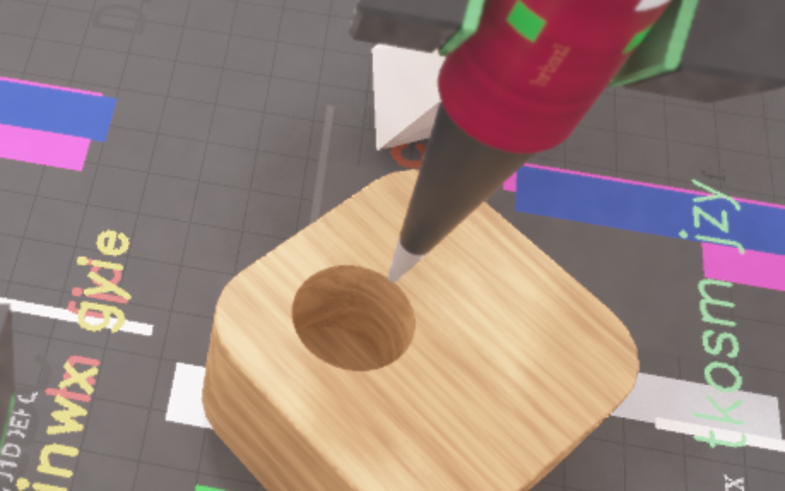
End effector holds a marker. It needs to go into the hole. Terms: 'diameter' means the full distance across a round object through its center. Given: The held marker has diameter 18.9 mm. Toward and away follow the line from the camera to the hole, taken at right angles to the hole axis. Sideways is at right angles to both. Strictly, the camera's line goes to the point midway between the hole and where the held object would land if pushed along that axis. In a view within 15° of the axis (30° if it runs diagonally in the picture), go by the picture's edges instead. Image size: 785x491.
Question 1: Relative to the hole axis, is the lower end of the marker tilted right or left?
left

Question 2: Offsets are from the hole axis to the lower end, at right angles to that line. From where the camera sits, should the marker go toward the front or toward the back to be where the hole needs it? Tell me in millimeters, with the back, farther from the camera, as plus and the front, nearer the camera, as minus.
-9.1 mm

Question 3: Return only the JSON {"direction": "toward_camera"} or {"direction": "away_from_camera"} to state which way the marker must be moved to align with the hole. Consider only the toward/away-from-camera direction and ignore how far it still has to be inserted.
{"direction": "toward_camera"}

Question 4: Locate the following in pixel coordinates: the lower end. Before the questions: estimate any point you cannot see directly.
(393, 277)

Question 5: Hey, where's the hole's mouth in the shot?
(353, 316)

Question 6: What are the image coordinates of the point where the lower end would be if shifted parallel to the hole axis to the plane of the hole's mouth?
(390, 283)

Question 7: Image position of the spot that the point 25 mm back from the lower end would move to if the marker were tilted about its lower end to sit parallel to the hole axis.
(435, 184)
